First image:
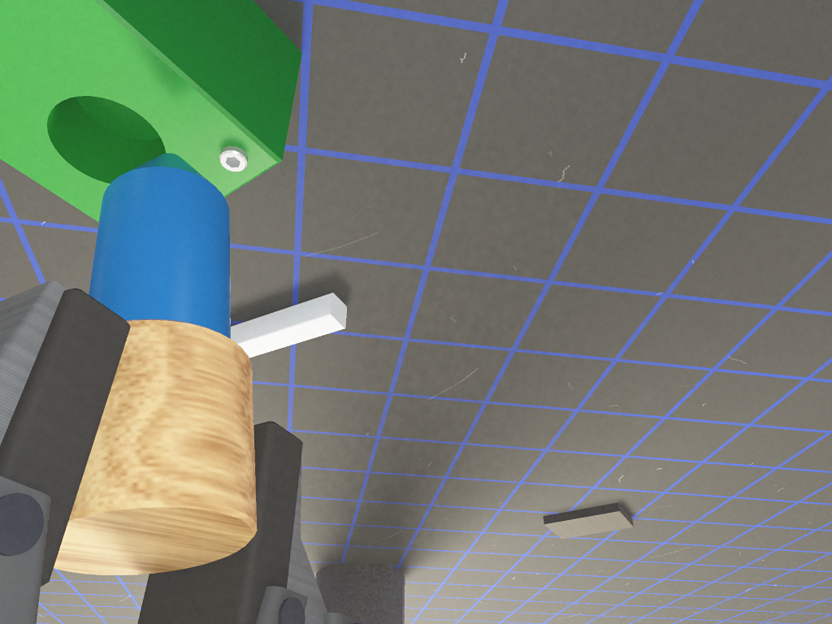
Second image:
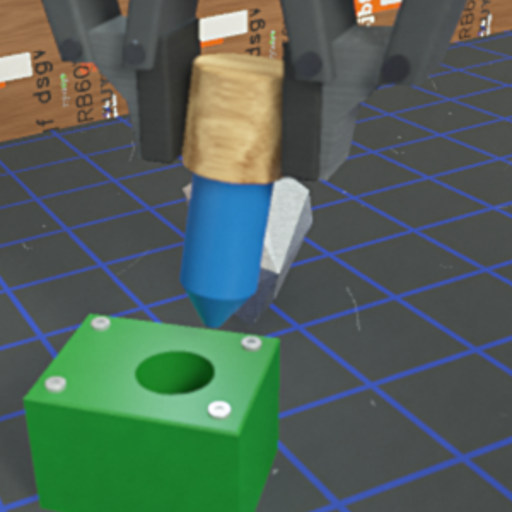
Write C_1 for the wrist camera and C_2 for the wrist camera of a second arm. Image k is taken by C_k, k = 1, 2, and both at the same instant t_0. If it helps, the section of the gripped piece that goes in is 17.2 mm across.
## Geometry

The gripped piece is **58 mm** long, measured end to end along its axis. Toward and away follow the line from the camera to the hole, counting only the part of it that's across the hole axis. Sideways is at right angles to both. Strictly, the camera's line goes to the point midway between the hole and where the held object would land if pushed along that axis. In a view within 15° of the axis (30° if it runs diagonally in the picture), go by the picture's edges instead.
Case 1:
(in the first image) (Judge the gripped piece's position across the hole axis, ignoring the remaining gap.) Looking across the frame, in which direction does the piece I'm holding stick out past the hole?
To the right.
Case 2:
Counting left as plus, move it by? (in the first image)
9.3 mm
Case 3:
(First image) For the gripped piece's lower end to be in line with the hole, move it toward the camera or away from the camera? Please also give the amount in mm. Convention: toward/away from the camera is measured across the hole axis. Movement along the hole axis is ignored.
8.3 mm away
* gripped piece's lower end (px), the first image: (170, 163)
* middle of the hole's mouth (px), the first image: (107, 143)
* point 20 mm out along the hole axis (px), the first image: (68, 233)
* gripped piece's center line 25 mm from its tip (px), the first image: (162, 292)
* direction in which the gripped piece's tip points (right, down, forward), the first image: [-0.17, -0.81, 0.56]
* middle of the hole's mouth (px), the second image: (174, 372)
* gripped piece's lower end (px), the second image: (212, 323)
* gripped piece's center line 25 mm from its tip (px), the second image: (227, 220)
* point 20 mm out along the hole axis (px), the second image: (170, 294)
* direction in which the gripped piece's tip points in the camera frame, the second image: [-0.07, 0.89, 0.46]
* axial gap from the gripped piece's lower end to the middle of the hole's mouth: 6.9 mm
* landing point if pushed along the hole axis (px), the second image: (212, 349)
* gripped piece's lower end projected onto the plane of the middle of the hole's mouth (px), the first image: (180, 134)
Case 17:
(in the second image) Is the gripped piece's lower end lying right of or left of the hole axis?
right
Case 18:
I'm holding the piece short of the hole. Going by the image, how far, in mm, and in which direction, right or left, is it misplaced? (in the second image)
8.8 mm, right
